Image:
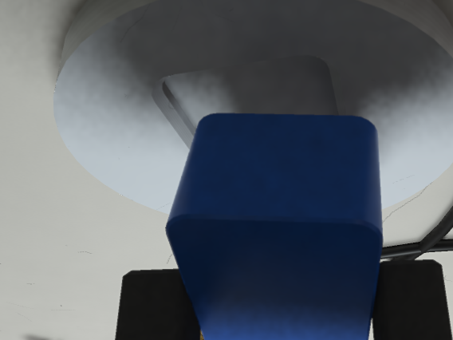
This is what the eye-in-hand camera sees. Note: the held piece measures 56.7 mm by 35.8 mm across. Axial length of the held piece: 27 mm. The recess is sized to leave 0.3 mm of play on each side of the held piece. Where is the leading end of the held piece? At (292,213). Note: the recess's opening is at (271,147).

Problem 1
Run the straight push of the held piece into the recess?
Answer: Not yet. Swing the held piece's tail end 6° to the right and 17° further from the camera, pivoting on its leading end. Roll it 9° anticlockwise, as seen from its tail end. Move the held piece 4.8 mm to the left and 3.5 mm further from the camera. Then guide it straight in.
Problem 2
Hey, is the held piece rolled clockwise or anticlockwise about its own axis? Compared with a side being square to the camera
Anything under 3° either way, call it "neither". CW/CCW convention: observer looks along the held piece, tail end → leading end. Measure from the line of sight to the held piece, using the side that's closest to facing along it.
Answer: Anticlockwise
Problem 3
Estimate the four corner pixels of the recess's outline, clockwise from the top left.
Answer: (152,84), (326,58), (353,191), (236,204)
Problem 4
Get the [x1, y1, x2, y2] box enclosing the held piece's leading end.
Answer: [195, 112, 377, 284]
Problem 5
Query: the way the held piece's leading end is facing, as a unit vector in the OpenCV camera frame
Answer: [0.06, -0.77, 0.64]
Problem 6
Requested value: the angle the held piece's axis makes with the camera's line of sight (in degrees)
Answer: 48°
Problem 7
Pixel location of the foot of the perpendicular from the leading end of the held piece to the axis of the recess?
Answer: (271,219)
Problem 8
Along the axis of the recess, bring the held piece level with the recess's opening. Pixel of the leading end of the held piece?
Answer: (290,140)
